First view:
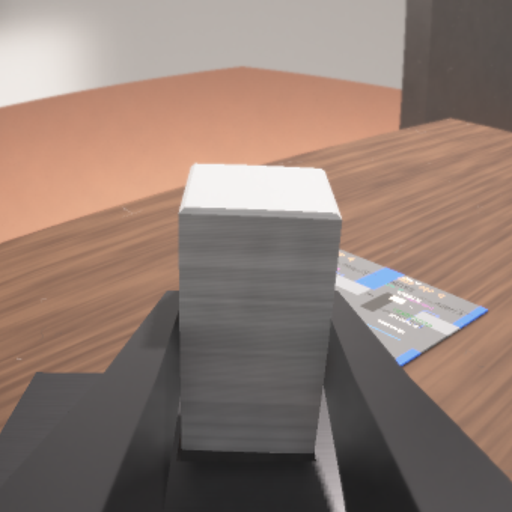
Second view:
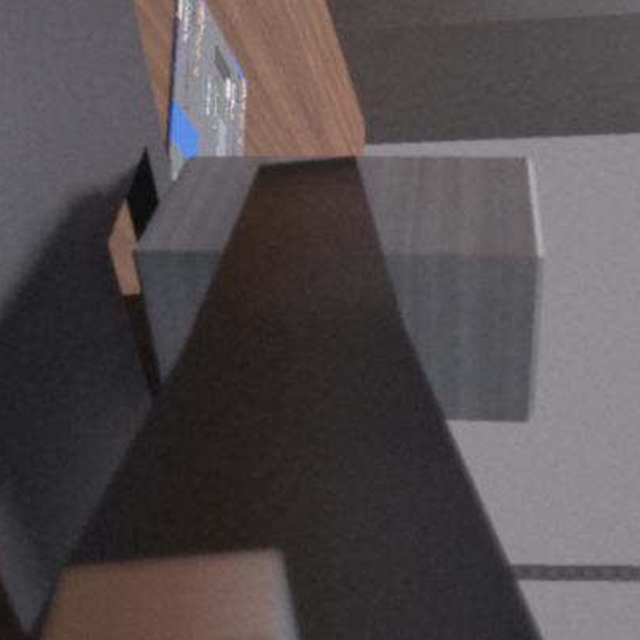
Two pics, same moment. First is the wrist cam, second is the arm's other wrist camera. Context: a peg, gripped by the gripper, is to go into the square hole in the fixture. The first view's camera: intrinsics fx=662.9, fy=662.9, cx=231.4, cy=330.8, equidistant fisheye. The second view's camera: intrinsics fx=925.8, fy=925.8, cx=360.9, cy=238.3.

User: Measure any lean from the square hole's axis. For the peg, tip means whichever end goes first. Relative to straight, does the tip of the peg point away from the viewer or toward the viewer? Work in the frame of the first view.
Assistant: away
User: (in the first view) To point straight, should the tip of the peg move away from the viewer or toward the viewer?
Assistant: toward
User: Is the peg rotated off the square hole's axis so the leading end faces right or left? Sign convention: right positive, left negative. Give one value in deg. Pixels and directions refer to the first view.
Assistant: -2
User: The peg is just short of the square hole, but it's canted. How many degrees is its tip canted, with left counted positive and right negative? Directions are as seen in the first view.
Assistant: +2°
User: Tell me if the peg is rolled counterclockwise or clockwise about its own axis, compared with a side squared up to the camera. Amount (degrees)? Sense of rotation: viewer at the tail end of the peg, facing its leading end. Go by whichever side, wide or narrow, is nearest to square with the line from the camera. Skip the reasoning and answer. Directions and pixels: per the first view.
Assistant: counterclockwise, 2°
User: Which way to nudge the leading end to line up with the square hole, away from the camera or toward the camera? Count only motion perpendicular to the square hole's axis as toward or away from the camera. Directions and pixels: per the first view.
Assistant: away
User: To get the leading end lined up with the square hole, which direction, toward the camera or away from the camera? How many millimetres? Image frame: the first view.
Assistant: away, 1.5 mm
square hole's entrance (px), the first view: (245, 425)
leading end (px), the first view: (248, 414)
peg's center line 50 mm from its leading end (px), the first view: (256, 259)
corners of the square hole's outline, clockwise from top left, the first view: (186, 394), (304, 394), (316, 461), (176, 461)
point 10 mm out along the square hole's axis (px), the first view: (245, 396)
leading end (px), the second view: (173, 278)
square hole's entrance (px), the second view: (150, 274)
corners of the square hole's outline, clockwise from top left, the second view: (146, 143), (181, 297), (154, 413), (108, 242)
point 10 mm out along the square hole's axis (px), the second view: (200, 269)
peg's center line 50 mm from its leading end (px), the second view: (428, 283)
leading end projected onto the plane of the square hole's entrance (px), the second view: (149, 281)
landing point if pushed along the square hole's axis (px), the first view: (247, 428)
